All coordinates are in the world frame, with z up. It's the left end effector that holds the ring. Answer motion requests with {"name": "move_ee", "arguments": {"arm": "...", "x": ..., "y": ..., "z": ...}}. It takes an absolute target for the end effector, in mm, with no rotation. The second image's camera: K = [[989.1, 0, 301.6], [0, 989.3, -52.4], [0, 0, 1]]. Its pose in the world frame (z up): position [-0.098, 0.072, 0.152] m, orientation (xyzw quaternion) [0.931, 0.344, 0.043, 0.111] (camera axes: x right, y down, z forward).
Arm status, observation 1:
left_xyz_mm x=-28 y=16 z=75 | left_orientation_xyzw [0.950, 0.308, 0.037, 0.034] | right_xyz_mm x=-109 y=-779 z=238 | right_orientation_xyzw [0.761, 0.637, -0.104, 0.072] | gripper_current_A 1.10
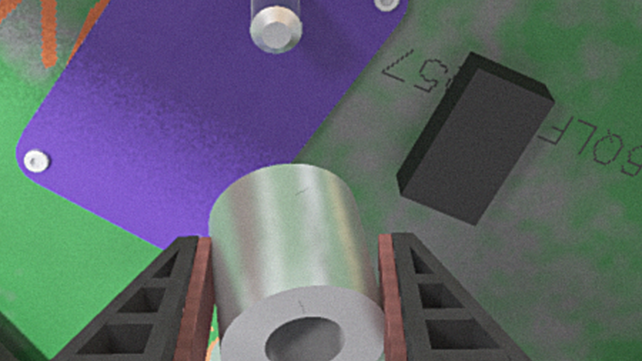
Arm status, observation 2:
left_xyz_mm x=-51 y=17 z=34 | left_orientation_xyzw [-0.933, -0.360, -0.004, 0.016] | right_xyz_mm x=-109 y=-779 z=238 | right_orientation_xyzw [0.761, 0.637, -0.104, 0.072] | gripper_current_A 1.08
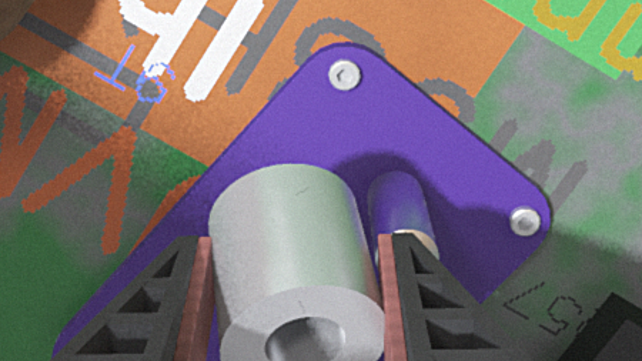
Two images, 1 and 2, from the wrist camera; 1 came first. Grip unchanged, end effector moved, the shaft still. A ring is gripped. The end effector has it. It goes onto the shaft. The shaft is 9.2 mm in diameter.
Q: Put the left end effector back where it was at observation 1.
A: {"name": "move_ee", "arguments": {"arm": "left", "x": -28, "y": 16, "z": 75}}
